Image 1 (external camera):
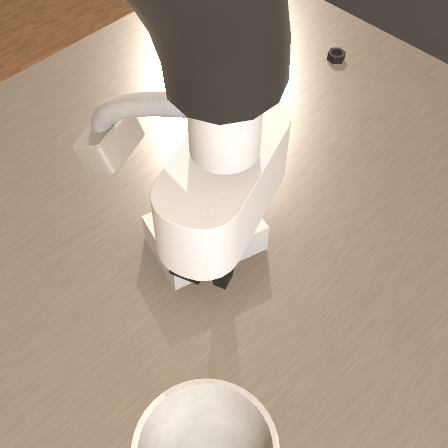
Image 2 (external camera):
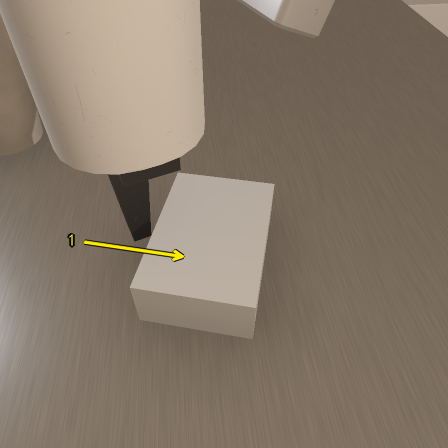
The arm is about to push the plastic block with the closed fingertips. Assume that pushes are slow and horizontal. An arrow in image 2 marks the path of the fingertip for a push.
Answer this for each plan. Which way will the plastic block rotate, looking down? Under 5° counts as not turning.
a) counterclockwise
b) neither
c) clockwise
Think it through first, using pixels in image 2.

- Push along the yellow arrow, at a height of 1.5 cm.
Center of mass: (211, 247)
Path: (85, 242) to (182, 256)
Looking along the push, its line passes 1.0 cm right of the center of mass.
Pushing on the right turns it counterclockwise.
Answer: a
